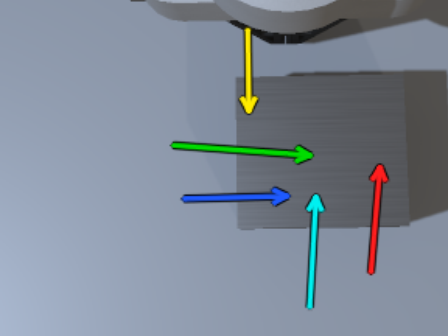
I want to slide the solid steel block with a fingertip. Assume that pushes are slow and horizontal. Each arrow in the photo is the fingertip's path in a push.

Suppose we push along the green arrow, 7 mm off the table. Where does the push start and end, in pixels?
From [173, 145] to [309, 155]

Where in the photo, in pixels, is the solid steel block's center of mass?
[319, 155]

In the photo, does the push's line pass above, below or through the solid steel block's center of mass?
Through it

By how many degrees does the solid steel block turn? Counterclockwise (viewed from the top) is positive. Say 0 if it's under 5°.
0
